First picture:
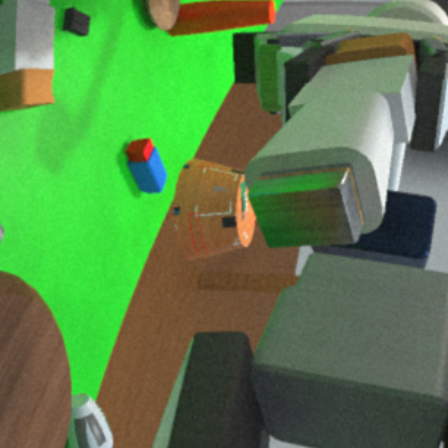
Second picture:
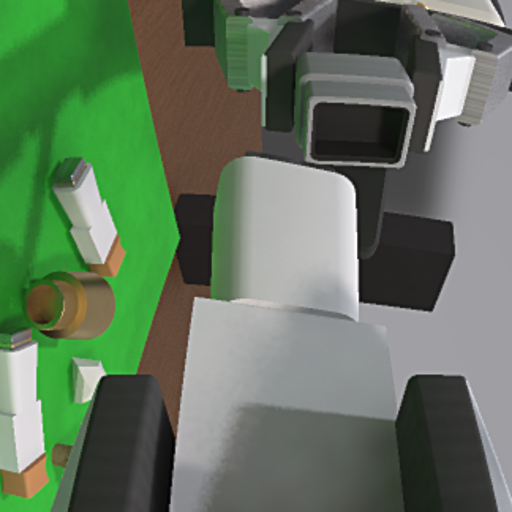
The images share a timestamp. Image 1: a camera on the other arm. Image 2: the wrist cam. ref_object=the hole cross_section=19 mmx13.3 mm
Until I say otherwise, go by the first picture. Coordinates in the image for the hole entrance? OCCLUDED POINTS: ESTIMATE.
(379, 300)
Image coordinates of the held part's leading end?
(301, 219)
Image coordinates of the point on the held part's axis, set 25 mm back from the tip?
(332, 154)
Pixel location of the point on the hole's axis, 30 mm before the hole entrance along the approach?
(405, 200)
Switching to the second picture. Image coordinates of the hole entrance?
(359, 134)
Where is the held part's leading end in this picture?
(283, 181)
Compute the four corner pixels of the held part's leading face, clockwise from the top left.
(247, 150), (332, 167), (316, 211), (236, 197)
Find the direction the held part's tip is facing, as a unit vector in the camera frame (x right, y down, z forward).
[-0.01, -0.85, 0.53]
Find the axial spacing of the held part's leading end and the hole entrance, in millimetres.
11.3
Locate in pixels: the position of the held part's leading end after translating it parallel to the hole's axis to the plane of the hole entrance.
(282, 153)
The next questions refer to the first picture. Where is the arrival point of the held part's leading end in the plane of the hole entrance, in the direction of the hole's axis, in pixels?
(280, 260)
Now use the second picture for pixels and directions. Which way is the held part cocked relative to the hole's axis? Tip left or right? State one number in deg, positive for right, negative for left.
1
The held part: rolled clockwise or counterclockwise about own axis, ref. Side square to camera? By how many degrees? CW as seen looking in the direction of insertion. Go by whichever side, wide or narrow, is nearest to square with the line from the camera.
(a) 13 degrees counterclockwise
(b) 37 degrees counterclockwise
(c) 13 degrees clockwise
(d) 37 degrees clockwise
c
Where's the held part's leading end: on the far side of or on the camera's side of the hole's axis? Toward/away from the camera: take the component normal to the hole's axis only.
far side
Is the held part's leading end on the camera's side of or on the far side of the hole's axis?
far side
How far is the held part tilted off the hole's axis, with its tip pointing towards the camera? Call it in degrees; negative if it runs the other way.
0
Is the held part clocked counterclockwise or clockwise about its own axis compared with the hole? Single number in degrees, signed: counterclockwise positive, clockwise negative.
-12
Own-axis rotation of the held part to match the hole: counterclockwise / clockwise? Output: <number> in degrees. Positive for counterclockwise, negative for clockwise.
12
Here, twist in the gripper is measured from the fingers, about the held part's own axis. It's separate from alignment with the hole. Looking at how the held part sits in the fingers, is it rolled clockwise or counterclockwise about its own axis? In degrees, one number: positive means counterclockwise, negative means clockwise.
-13
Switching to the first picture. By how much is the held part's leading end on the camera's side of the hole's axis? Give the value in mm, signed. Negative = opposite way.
0.7
